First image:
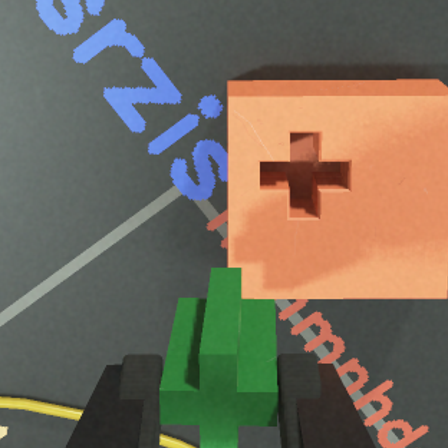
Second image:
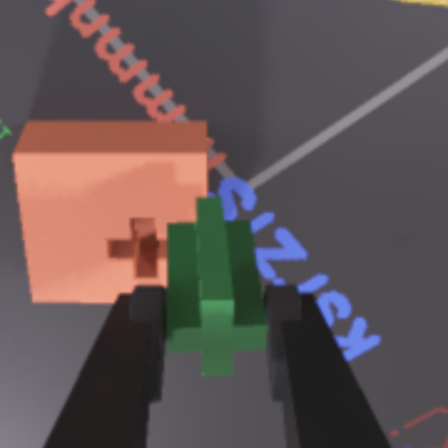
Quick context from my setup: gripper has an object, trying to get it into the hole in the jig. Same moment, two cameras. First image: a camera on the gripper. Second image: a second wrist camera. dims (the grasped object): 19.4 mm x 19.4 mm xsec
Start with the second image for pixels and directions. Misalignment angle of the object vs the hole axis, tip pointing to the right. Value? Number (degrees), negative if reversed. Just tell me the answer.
-3
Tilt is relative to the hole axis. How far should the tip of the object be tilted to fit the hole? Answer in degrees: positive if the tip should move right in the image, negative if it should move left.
+3°
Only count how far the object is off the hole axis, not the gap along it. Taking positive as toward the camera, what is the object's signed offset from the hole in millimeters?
+23 mm
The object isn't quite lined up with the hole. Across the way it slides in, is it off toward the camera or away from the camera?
toward
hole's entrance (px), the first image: (304, 176)
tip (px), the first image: (226, 312)
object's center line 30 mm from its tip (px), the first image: (220, 383)
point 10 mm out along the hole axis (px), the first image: (308, 189)
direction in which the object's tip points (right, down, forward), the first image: [0.04, -0.22, 0.97]
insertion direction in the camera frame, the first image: [0.00, -0.23, 0.97]
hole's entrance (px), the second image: (145, 249)
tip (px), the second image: (208, 232)
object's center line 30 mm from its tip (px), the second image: (215, 312)
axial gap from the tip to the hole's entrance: 25 mm
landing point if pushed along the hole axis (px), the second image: (209, 180)
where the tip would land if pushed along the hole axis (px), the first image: (225, 267)
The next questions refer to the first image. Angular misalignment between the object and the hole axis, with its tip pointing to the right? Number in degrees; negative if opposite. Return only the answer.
+3
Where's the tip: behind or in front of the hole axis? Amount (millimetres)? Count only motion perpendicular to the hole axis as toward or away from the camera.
behind, 19 mm
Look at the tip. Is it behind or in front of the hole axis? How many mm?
behind, 19 mm
